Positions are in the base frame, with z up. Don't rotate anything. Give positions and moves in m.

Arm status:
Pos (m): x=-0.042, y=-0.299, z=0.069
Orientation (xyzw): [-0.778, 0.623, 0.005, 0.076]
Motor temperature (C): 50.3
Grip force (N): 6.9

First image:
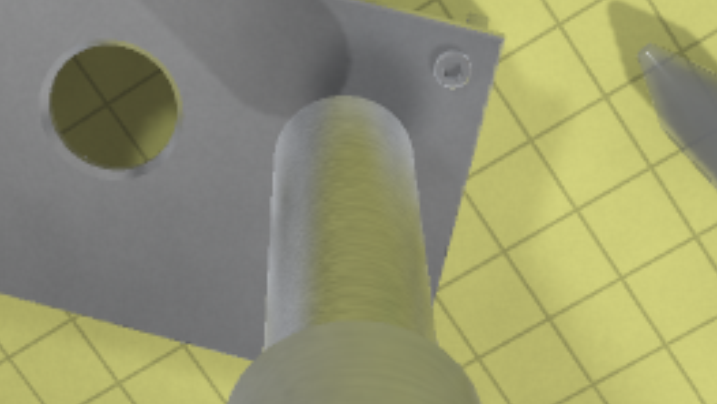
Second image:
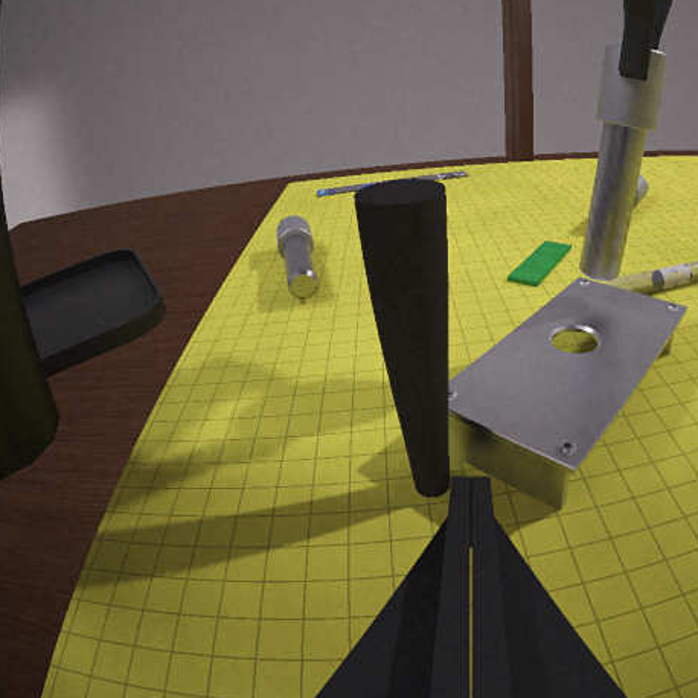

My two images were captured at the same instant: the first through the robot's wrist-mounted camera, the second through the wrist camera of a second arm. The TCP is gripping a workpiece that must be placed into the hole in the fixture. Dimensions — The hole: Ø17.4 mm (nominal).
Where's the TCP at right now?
x=-0.042, y=-0.299, z=0.069
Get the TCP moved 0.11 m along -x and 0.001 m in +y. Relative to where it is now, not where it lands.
x=-0.110, y=0.001, z=0.000
